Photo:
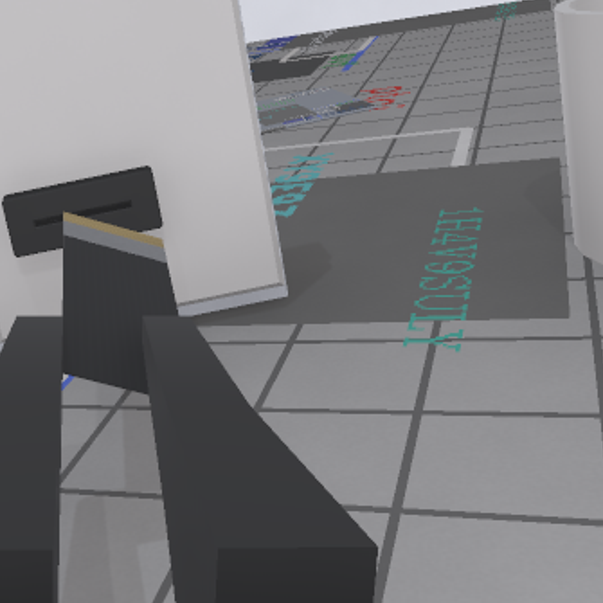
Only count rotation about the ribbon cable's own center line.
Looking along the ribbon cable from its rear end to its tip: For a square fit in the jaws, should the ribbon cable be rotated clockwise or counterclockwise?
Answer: Counterclockwise

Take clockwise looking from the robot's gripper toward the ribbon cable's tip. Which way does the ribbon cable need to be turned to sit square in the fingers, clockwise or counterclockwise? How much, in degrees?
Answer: 17 degrees counterclockwise

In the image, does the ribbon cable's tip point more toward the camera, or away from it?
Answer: Away

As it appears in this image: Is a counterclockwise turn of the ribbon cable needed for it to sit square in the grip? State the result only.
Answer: Yes
